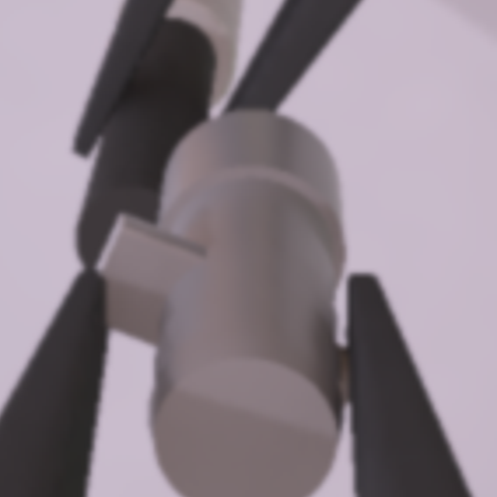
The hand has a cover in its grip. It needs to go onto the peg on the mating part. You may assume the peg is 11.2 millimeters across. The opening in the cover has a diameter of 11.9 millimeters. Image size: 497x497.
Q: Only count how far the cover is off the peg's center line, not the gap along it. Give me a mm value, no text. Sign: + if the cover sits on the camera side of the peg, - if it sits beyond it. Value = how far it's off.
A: 6.9

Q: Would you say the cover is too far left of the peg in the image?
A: No

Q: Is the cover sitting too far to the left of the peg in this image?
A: No

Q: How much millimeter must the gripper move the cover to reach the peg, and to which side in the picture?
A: 10.5 mm to the left
